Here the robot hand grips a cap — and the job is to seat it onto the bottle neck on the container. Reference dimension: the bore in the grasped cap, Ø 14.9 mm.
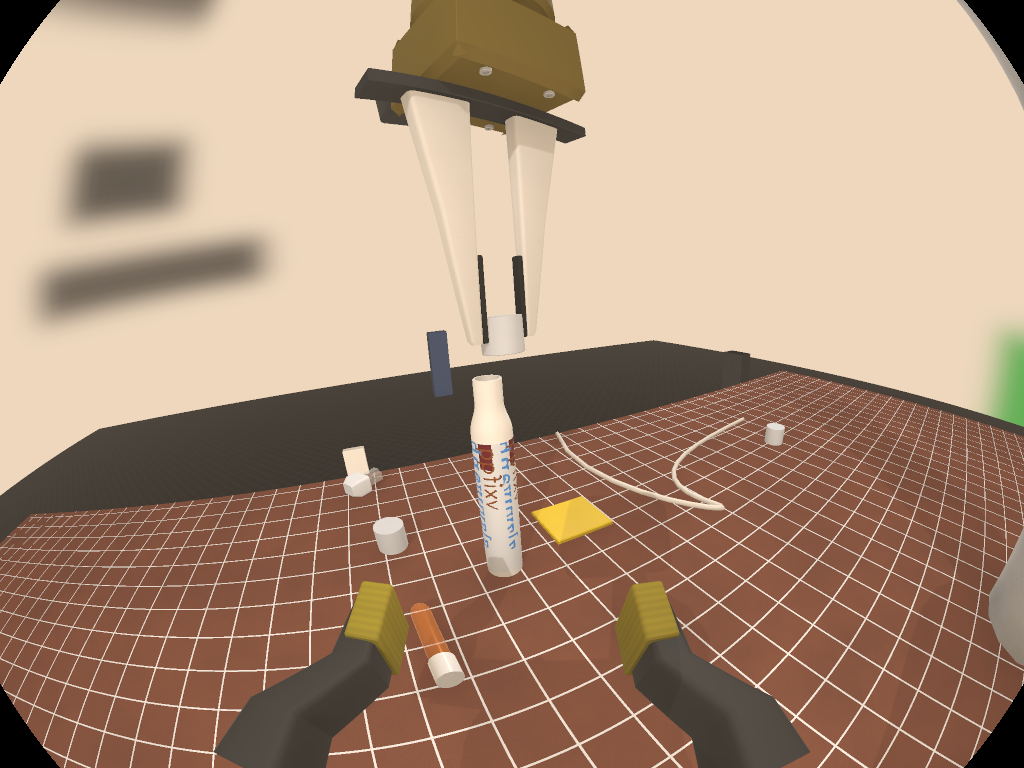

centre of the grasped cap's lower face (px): (503, 352)
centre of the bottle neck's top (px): (486, 378)
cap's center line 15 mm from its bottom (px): (500, 318)
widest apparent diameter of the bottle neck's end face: 30 px
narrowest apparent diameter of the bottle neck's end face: 7 px
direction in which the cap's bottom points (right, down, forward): [0.10, 0.97, 0.21]
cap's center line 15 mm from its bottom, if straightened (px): (501, 318)
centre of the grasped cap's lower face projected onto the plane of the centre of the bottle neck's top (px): (505, 375)
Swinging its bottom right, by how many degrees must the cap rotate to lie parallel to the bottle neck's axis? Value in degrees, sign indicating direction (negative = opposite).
-2
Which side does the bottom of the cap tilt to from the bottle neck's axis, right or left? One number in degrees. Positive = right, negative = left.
2
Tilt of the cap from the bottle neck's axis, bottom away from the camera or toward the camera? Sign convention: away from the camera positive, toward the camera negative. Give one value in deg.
-2
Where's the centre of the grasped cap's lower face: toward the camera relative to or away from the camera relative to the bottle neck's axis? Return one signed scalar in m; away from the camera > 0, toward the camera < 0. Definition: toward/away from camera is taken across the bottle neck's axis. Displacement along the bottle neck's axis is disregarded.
0.0023
